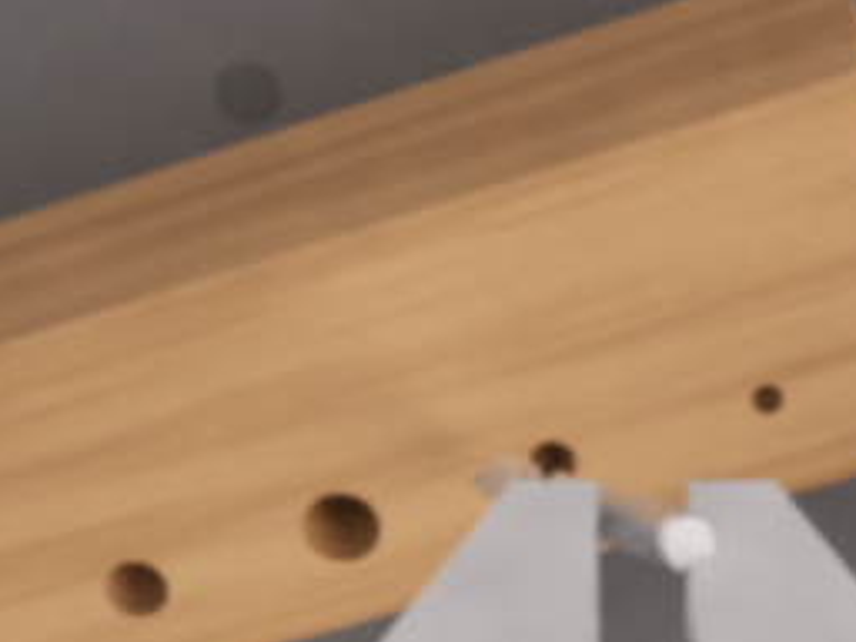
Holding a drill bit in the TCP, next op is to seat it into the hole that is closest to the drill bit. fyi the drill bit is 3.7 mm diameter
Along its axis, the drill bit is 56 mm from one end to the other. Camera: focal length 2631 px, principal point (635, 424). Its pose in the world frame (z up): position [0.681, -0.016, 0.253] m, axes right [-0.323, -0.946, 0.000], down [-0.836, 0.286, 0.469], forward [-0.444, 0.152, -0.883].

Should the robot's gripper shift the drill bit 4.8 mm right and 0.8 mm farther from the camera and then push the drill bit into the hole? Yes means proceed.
No. Swing the drill bit's rear end 13° left and 26° farther from the camera, pivoting on its leading end. Then make that move, and guide it straight in.
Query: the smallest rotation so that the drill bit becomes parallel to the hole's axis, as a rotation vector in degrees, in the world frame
[-23, -18, 0]
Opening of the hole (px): (551, 464)
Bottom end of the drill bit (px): (491, 474)
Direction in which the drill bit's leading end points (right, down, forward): [-0.27, -0.05, 0.96]
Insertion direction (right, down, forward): [0.00, -0.47, 0.88]
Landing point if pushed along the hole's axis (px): (493, 451)
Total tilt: 29°
